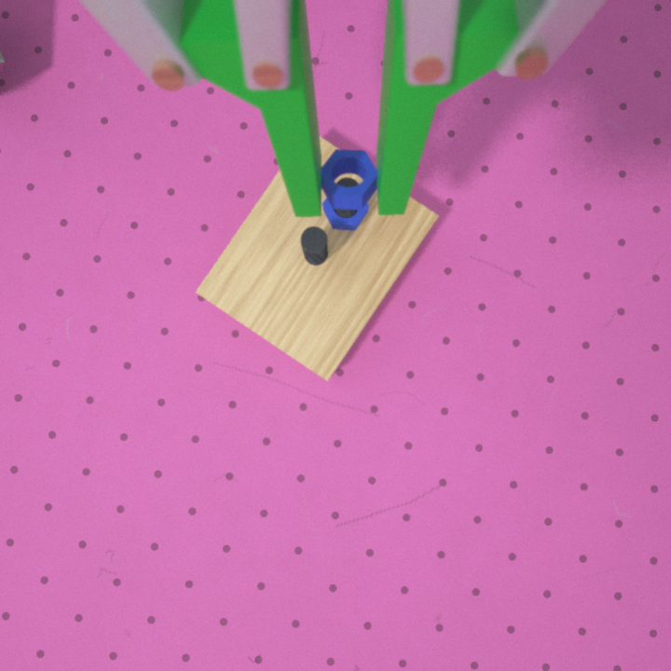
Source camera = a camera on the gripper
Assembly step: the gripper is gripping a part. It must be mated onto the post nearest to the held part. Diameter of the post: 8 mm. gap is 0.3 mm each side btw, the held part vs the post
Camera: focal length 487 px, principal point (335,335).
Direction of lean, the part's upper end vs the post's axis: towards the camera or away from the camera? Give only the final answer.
away
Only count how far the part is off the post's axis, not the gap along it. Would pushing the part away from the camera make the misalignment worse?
No
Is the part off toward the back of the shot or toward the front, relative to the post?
Toward the front
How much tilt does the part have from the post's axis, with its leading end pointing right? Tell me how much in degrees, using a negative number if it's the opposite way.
4
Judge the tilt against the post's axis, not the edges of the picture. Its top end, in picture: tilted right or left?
left
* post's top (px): (347,190)
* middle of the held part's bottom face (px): (348,187)
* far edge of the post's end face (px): (348,177)
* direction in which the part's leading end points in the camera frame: [0.04, 0.27, 0.96]
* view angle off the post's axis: 19 degrees
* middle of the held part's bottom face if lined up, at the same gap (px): (349,171)
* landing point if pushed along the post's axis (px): (347,204)
